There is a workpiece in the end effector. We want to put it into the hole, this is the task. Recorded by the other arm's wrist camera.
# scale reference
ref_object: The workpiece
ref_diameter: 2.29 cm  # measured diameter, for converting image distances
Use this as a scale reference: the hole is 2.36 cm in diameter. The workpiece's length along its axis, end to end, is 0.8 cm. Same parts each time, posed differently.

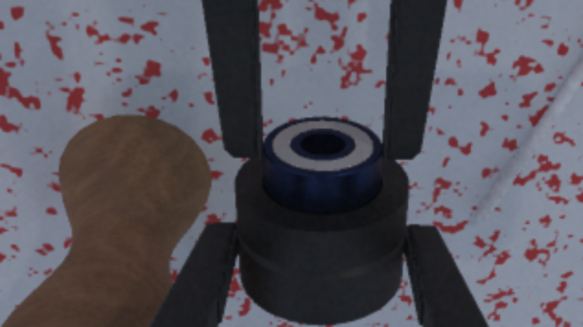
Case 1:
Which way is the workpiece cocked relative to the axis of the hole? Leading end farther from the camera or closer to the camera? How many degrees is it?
0.2 deg farther
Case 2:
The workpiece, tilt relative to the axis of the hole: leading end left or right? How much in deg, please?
0.1 deg left
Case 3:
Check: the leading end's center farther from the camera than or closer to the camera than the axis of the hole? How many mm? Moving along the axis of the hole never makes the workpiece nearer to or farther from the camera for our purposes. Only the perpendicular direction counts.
0.1 mm farther
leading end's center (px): (322, 179)
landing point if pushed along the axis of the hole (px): (322, 180)

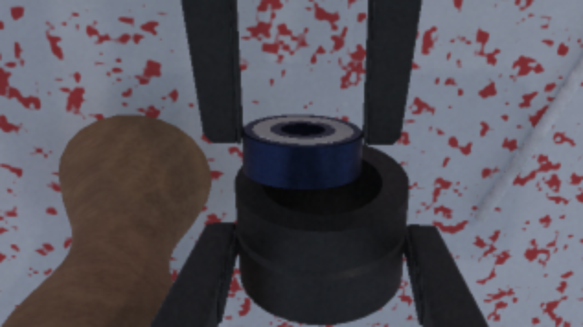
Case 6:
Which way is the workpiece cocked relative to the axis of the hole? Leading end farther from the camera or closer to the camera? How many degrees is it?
12.9 deg closer
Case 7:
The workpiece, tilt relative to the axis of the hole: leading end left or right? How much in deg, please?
1.2 deg left
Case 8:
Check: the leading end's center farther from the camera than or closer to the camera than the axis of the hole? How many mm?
0.1 mm closer
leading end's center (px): (302, 168)
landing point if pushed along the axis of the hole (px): (302, 180)

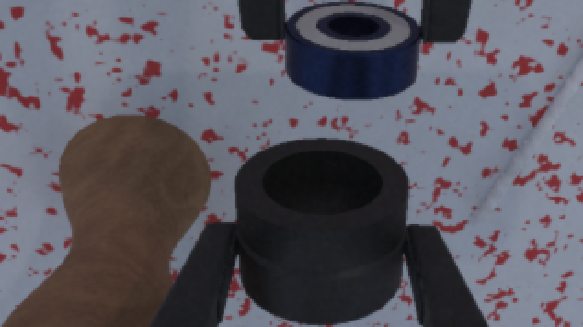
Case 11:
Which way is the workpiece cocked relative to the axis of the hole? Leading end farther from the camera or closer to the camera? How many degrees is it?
2.3 deg farther
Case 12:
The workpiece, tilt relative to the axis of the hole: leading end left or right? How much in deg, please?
1.0 deg left
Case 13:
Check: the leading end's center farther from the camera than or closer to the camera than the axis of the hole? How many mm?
4.3 mm closer
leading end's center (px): (351, 68)
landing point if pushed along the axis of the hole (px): (347, 192)

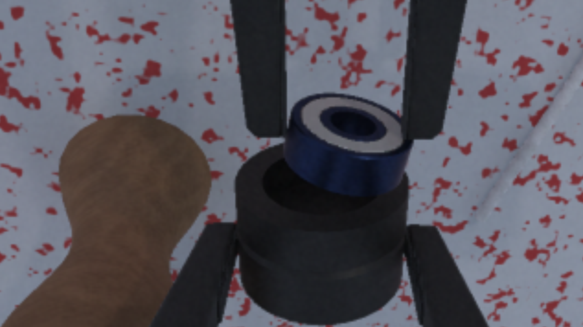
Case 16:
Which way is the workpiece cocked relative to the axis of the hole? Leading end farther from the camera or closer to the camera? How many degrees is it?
0.8 deg farther
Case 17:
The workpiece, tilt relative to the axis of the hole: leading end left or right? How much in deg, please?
11.6 deg left
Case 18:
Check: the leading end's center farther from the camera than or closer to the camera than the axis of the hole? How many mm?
4.0 mm closer
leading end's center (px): (343, 159)
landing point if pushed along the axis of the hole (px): (342, 192)

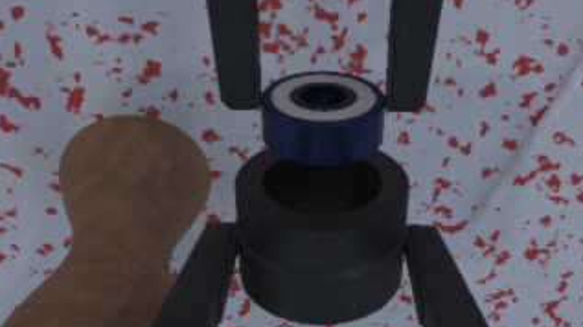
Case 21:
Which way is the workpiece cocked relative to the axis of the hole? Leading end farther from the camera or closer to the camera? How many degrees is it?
0.0 deg
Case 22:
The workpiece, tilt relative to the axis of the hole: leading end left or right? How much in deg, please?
0.0 deg
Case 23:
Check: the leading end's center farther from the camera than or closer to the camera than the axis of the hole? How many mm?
0.0 mm
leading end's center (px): (322, 134)
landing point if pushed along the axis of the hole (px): (322, 180)
